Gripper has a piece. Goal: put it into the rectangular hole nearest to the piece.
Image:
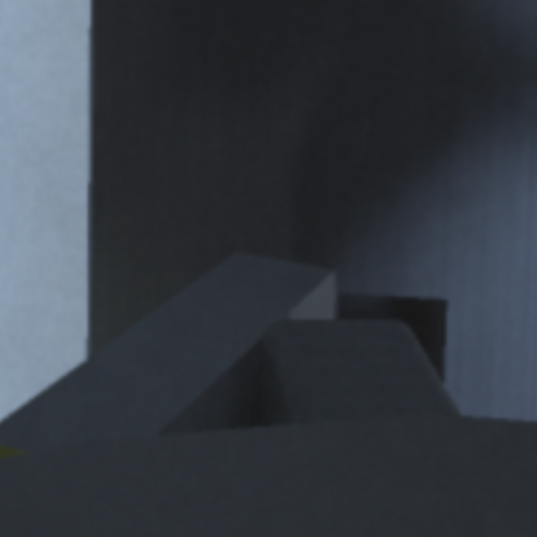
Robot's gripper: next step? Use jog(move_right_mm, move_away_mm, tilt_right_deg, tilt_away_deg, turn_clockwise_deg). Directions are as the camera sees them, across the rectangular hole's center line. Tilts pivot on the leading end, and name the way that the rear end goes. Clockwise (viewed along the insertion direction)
jog(6.9, 6.6, 19, 10, 0)
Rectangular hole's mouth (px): [389, 383]
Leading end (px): [281, 351]
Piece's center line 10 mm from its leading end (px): [230, 402]
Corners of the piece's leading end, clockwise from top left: [236, 251], [335, 269], [328, 454], [229, 430]
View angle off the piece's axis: 26°
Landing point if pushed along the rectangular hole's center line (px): [277, 307]
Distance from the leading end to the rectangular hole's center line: 10 mm
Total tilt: 21°
